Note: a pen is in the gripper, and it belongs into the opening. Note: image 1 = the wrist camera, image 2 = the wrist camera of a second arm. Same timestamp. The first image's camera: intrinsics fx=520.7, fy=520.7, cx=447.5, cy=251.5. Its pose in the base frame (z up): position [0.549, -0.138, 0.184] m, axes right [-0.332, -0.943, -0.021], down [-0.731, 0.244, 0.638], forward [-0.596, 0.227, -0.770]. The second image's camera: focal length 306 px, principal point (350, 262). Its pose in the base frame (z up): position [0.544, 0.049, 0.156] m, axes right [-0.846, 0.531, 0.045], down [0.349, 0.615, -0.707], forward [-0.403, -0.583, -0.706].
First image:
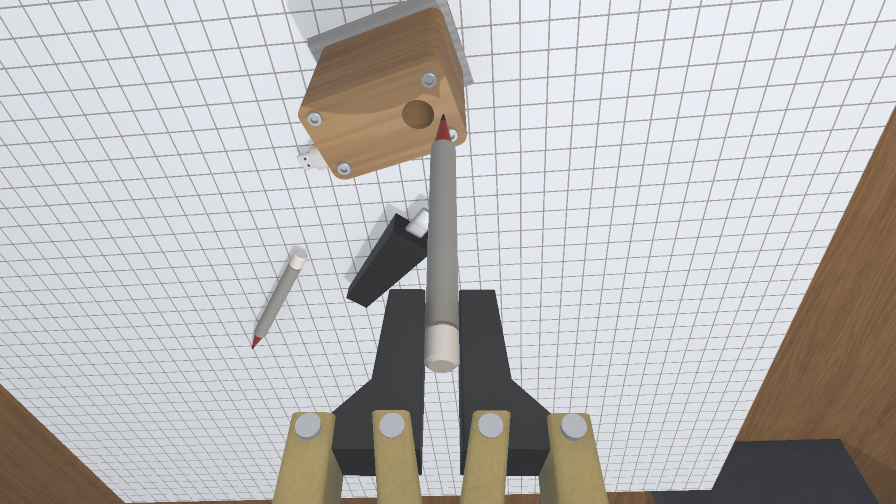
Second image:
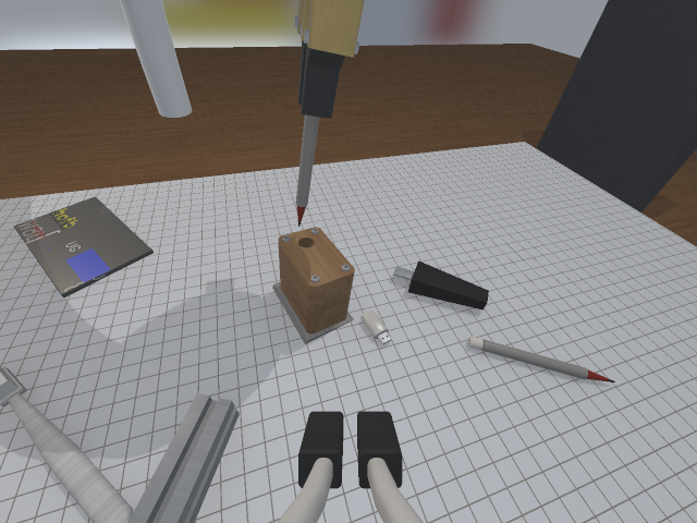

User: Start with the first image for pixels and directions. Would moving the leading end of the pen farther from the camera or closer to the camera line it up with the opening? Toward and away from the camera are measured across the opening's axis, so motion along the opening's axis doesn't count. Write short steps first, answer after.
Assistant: The first image: leading end at (443, 115), opening at (418, 114)
The second image: leading end at (299, 226), opening at (306, 242)
Let g be the gap along the axis, d the offset away from the first image's camera, and s the offset to the right in the first image
s ≈ 8.6 mm
In the first image it looks -0.6 mm out along the axis: 0.49 g + 0.87 d - 0.04 s = -0.6
In the second image it looks 11.0 mm out along the axis: 0.78 g + 0.05 d + 0.63 s = 11.0
Solving: g = 7.4 mm, d = -4.5 mm
So: farther
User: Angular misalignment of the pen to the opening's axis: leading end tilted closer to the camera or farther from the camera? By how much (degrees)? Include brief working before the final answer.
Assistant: Leading end at (443, 115)
50 mm back along its center line: (442, 224)
If it were straight, that would be at (443, 212)
The difference has a component of 12.9 px farther from the camera
At about 2.87 px/mm, that's 12.9 / 2.87 = 4.5 mm
Its back end leans asin(4.5 / 50) = 5° that way, so its leading end points closer to the camera
So: closer, 5°
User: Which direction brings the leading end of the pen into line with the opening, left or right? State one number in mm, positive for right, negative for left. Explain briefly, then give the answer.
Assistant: Leading end at (443, 115), opening at (418, 114)
Gap along the axis ≈ 7.6 mm
Pushed straight in, it lands at (443, 103)
Its miss has a component of 24.9 px right
Scale that way ≈ 2.91 px/mm
Offset = 24.9 / 2.91 = 8.6 mm
So: -8.6
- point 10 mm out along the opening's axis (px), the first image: (417, 130)
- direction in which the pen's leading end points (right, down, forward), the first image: [0.00, -0.76, 0.65]
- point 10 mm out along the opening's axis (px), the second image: (306, 230)
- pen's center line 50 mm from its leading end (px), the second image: (307, 157)
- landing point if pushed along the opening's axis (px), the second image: (299, 235)
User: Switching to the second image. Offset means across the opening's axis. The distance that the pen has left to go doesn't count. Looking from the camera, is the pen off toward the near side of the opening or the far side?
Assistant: Far side
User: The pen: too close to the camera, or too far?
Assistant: Too far
